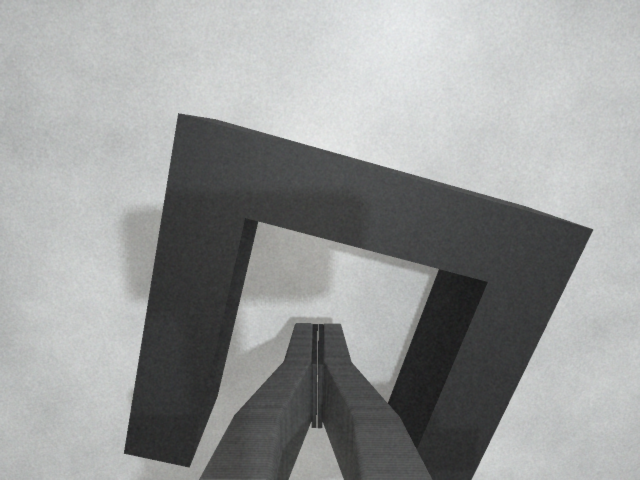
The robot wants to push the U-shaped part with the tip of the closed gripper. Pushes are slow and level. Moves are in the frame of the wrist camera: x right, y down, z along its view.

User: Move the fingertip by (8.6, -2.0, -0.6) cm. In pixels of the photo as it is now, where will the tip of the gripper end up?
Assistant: (585, 297)

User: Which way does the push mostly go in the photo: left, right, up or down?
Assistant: right

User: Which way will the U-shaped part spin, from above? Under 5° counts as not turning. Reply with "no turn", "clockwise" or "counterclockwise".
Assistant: counterclockwise
